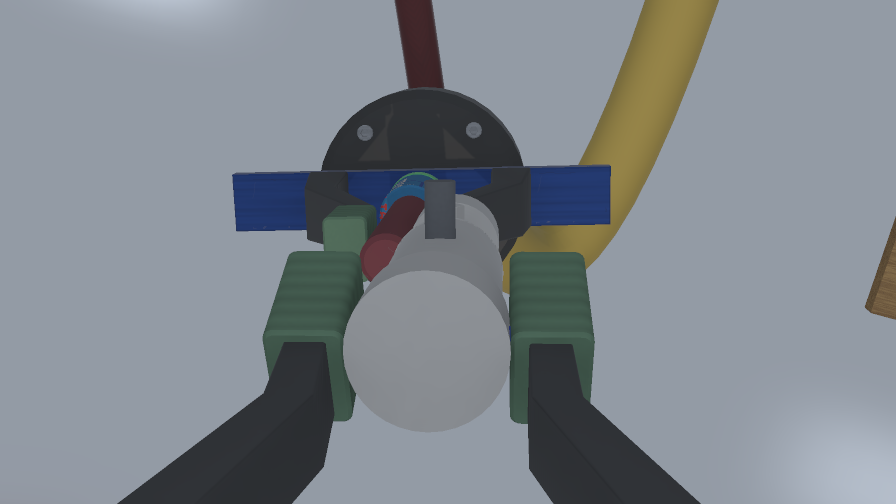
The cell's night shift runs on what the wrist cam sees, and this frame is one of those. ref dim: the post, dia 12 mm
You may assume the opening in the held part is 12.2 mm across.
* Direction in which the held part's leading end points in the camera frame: [0.05, -0.19, 0.98]

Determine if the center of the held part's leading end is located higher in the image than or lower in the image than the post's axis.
Higher

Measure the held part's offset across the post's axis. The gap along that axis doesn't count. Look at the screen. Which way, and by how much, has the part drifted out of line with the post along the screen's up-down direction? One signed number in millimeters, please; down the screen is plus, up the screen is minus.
-7 mm
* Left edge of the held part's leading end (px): (414, 235)
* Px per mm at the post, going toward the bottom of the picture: 4.5

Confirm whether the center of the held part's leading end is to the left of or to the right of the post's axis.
Right
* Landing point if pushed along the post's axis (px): (457, 230)

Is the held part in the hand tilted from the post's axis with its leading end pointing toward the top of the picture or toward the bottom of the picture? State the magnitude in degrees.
1° down

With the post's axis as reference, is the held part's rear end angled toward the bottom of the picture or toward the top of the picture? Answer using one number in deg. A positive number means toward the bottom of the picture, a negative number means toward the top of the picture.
-1
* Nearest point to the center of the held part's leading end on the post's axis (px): (382, 268)
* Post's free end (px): (385, 261)
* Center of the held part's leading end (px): (456, 236)

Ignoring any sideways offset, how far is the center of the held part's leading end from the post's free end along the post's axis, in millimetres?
Unclear when looking along the axis: about 1 to 23 mm. A look from the side would settle it.
